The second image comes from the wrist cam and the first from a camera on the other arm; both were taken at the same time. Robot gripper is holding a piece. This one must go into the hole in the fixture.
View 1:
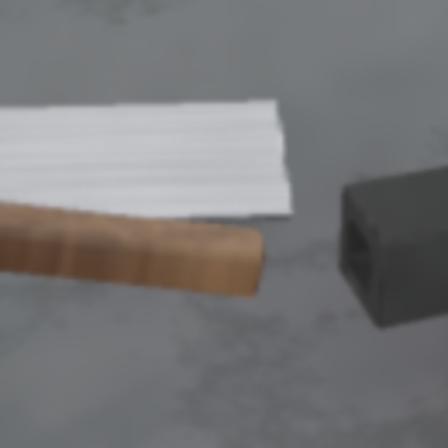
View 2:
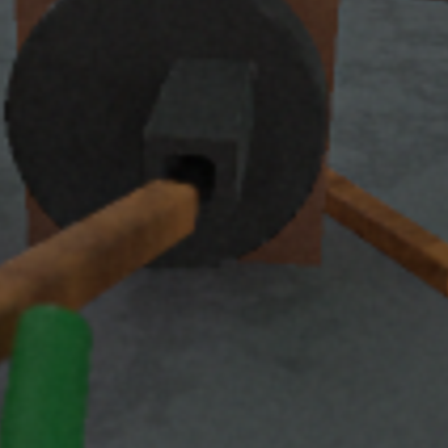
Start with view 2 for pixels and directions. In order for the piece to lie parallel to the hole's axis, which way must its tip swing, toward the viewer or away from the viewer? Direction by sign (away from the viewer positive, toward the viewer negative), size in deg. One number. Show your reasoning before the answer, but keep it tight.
Tip at (173, 206)
30 mm back along its center line: (86, 260)
If it were straight, that would be at (140, 307)
The difference has a component of 23.4 px toward the viewer
At about 6.71 px/mm, that's 23.4 / 6.71 = 3.5 mm
Its tail end leans asin(3.5 / 30) = 7° that way, so its tip points away from the viewer
Answer: -7

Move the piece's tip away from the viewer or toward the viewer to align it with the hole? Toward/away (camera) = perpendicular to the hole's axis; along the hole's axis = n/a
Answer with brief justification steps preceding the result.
View 2: tip at (173, 206), hole at (188, 179)
View 1: tip at (258, 263), hole at (359, 257)
Let g be the gap along the axis, d the offset away from view 2's camera, and s the offset to the right in view 2
s ≈ -1.0 mm
In view 2 it looks 4.6 mm out along the axis: 0.43 g + 0.9 d + 0.01 s = 4.6
In view 1 it looks 13.5 mm out along the axis: 0.95 g + 0.26 d - 0.19 s = 13.5
Solving: g = 14.5 mm, d = -1.8 mm
Answer: Away

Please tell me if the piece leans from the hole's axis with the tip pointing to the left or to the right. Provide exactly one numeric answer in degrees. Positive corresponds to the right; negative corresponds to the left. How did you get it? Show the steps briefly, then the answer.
Tip at (173, 206)
30 mm back along its center line: (86, 260)
If it were straight, that would be at (140, 307)
The difference has a component of 66.1 px to the left
At about 7.9 px/mm, that's 66.1 / 7.9 = 8.4 mm
Its tail end leans asin(8.4 / 30) = 16° that way, so its tip points to the right
Answer: 16
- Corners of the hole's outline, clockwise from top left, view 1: (349, 214), (373, 249), (369, 300), (346, 264)
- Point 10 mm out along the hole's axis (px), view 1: (290, 271)
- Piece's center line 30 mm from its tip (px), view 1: (35, 239)
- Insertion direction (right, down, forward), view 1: [0.95, -0.18, 0.25]
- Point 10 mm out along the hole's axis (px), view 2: (180, 205)
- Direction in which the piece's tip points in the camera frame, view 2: [0.36, -0.26, 0.89]
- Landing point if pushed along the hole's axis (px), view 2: (185, 167)
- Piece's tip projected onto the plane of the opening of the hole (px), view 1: (358, 243)
